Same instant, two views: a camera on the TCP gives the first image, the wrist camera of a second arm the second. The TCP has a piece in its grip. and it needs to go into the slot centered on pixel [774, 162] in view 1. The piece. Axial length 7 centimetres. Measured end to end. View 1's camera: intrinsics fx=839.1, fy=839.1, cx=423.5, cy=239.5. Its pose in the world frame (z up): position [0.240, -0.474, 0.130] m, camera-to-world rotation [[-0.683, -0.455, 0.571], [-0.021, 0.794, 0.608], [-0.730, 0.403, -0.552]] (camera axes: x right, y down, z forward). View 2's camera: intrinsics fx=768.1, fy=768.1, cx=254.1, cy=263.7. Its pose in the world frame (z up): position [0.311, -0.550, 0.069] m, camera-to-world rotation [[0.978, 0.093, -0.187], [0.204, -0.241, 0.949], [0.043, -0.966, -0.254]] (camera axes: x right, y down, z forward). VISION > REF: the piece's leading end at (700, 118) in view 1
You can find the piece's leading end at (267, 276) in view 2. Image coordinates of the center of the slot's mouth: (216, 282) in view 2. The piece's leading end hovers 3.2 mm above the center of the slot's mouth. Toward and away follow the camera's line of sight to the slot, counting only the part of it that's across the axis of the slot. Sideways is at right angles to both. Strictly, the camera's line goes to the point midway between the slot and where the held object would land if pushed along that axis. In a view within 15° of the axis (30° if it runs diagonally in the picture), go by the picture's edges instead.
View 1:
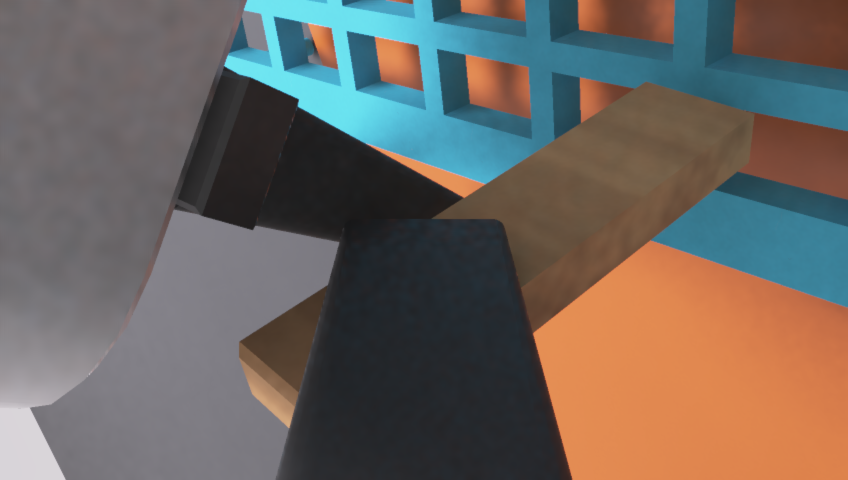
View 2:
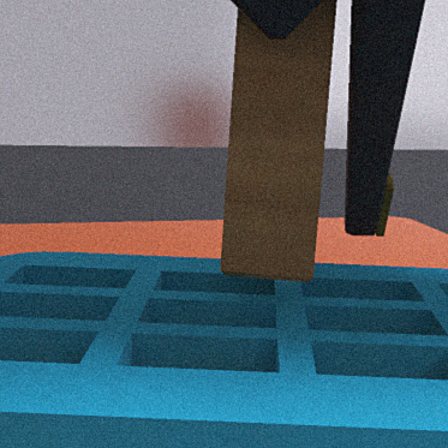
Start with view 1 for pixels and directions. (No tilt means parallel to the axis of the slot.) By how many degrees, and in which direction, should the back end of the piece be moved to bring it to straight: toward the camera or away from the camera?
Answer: 5°, toward the camera

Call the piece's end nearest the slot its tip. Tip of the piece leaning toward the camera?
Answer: Yes

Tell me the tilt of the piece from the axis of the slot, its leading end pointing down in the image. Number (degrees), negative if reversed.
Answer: -3

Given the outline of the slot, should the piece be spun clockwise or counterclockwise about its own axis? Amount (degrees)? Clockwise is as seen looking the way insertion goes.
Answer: 5° counterclockwise

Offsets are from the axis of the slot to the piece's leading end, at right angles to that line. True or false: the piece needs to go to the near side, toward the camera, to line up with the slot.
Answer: True

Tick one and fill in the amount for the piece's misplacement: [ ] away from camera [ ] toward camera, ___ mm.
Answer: Away from camera, 3.3 mm
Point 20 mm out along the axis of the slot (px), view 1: (692, 220)
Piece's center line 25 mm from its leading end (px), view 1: (582, 201)
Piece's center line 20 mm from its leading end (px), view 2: (275, 165)
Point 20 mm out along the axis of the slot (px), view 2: (219, 177)
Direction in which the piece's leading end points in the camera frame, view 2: [-0.07, 0.98, 0.16]
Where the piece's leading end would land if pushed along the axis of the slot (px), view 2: (266, 293)
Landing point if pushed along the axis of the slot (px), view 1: (712, 110)

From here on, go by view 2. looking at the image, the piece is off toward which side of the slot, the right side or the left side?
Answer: the right side
